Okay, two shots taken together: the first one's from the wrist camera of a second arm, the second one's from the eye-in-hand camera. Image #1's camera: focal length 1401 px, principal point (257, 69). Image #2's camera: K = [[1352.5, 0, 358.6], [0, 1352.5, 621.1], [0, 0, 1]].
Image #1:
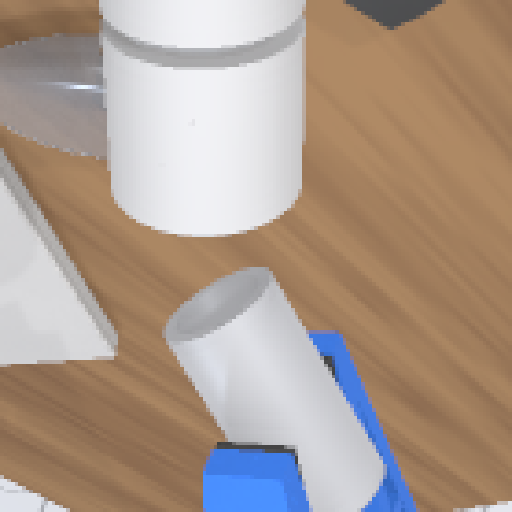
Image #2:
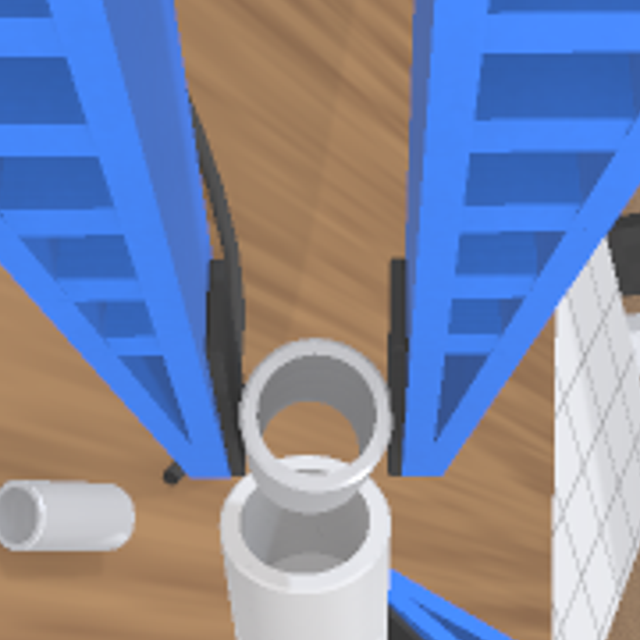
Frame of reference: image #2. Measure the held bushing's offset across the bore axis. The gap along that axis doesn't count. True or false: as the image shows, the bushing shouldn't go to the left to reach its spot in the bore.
False

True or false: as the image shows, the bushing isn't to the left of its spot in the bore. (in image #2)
True

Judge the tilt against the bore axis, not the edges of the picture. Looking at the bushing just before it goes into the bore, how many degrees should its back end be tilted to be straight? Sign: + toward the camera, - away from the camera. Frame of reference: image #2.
-32°

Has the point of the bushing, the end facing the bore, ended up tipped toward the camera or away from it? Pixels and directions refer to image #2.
Away from it

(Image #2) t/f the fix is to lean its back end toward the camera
false

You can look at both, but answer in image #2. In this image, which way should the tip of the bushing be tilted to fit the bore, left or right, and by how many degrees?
Right, 2 degrees

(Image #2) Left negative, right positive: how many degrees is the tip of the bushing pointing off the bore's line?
-2°

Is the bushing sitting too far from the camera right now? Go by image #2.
No

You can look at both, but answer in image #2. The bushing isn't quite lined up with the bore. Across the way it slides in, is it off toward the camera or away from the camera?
toward
